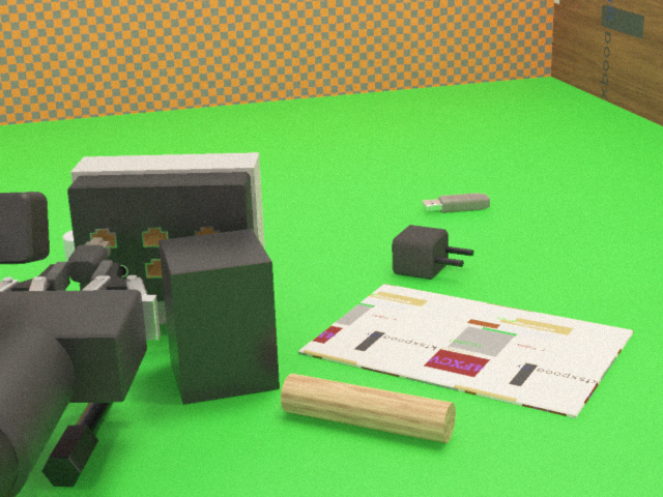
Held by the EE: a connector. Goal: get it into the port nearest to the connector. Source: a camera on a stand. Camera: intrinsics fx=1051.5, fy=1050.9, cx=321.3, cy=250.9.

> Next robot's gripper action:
It's lined up and straight, so slide it straight in.
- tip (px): [99, 247]
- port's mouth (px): [103, 240]
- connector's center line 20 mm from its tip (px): [89, 261]
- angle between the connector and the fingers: 0°
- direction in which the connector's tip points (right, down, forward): [0.05, -0.36, 0.93]
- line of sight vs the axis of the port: 25°
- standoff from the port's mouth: 10.3 mm
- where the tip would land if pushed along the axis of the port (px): [103, 240]
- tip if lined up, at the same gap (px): [98, 247]
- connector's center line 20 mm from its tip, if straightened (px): [89, 261]
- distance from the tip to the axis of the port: 0.1 mm
